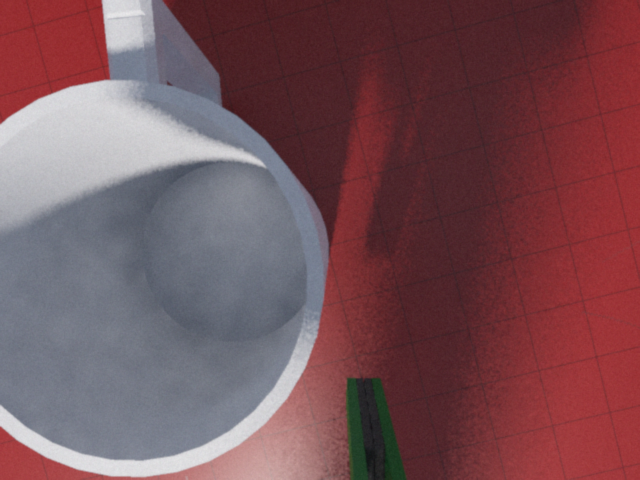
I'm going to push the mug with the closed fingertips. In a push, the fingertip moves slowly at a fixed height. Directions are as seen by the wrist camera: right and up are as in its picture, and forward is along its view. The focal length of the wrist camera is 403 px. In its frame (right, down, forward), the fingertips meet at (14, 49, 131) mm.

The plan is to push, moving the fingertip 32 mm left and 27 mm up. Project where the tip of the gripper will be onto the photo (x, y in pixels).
(265, 310)

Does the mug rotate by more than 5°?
No

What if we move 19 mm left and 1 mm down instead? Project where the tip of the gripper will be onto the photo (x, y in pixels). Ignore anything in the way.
(305, 394)
